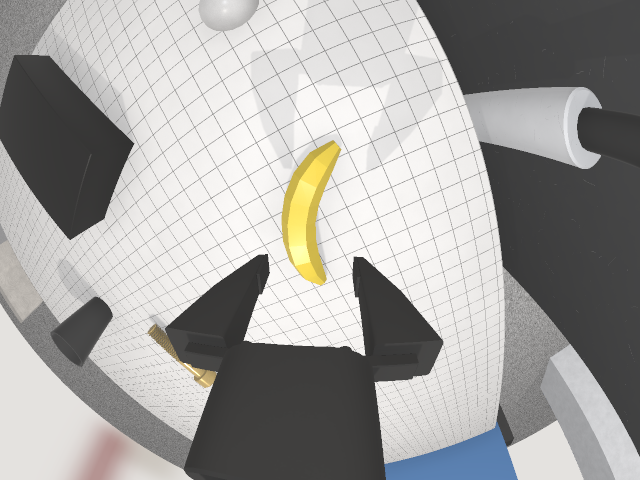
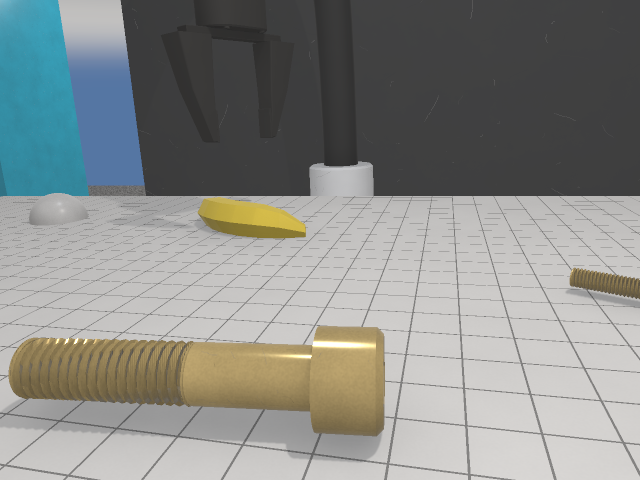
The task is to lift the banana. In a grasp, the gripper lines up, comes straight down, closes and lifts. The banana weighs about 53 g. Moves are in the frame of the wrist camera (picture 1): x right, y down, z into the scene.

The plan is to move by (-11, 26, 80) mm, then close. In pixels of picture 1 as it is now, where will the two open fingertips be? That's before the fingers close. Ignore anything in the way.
(273, 283) and (329, 284)

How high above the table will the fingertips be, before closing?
13 mm

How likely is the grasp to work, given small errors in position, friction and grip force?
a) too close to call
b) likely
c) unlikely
c

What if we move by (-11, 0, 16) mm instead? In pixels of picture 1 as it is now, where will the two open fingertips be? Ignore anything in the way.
(258, 261) and (334, 263)

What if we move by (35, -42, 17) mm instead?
(324, 201) and (398, 204)

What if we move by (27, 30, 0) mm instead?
(311, 310) and (392, 310)

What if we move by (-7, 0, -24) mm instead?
(247, 267) and (344, 270)

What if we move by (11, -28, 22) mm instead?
(289, 221) and (363, 222)

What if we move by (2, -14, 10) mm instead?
(273, 242) and (353, 243)

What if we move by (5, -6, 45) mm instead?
(285, 251) and (352, 253)

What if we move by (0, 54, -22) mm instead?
(265, 356) and (355, 359)
